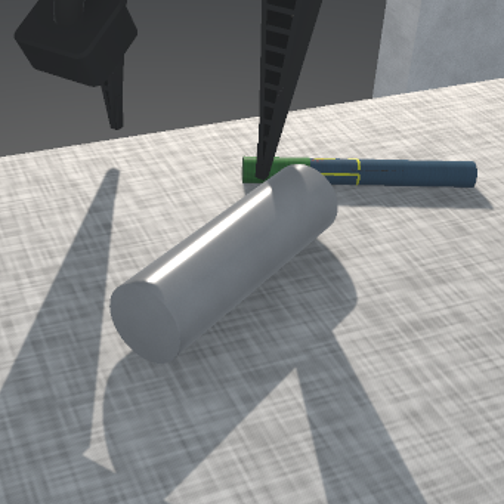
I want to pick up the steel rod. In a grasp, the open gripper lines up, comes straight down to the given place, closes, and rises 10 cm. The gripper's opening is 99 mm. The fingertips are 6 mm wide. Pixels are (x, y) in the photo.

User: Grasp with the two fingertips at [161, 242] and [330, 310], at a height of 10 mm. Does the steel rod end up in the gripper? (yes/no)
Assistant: yes
